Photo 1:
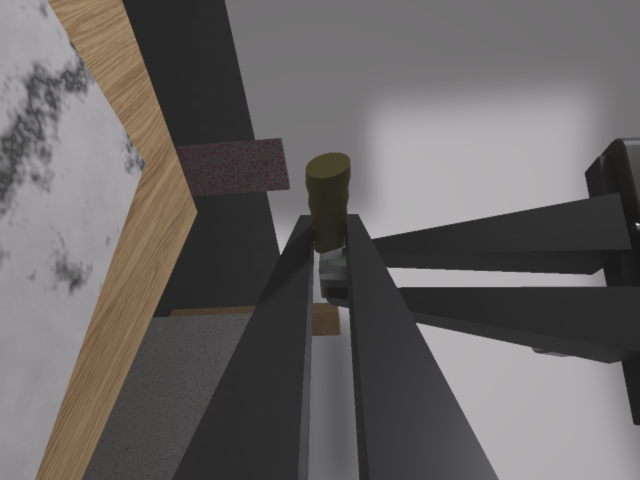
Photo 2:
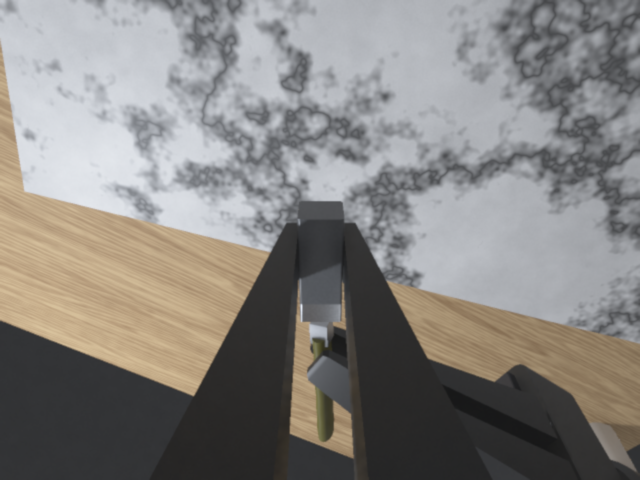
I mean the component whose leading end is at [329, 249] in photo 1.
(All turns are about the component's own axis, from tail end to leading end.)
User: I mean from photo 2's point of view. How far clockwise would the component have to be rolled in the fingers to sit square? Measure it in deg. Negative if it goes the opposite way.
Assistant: -17

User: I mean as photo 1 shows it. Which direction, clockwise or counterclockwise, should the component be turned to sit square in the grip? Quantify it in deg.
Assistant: Clockwise, 17 deg

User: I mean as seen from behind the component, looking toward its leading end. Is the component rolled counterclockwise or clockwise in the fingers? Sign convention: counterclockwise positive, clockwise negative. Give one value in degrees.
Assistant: 17
